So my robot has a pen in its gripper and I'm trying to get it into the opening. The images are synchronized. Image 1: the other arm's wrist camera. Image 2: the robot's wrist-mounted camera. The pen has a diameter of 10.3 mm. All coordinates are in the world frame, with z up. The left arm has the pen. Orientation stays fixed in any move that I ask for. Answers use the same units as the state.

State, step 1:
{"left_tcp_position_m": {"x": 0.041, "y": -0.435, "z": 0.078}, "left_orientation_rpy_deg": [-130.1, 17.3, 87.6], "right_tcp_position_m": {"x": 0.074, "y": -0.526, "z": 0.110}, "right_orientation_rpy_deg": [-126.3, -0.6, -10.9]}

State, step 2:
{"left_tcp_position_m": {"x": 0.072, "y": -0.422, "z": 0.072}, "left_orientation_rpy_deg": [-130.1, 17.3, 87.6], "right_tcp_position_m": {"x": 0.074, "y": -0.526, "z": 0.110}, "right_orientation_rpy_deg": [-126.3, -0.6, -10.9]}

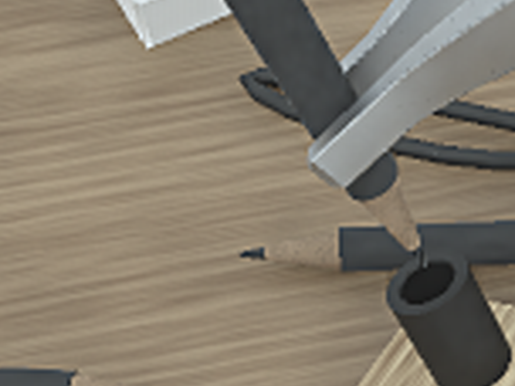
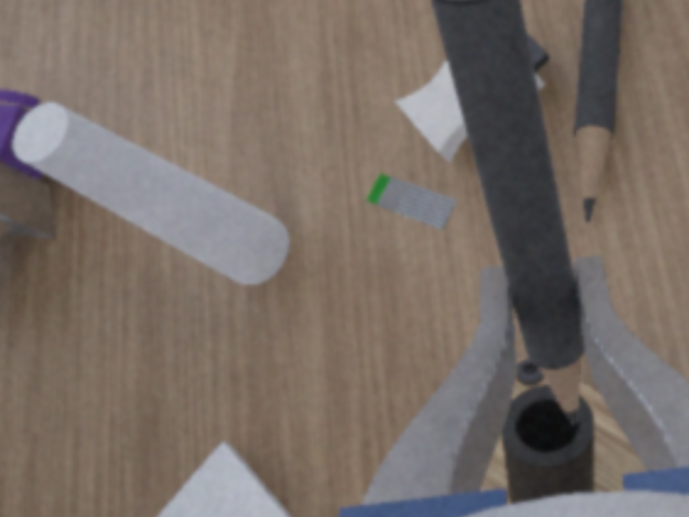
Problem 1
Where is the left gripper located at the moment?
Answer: {"x": 0.072, "y": -0.422, "z": 0.072}

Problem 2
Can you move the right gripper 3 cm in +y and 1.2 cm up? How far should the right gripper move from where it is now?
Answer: {"x": 0.000, "y": 0.030, "z": 0.012}

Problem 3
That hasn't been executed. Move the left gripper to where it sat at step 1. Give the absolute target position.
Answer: {"x": 0.041, "y": -0.435, "z": 0.078}
